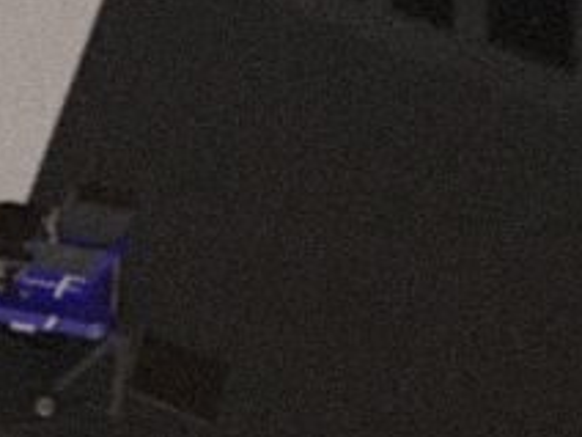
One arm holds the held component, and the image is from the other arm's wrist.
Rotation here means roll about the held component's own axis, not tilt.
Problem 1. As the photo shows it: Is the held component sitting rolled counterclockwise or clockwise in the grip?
Counterclockwise
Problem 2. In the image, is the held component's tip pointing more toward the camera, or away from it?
Toward
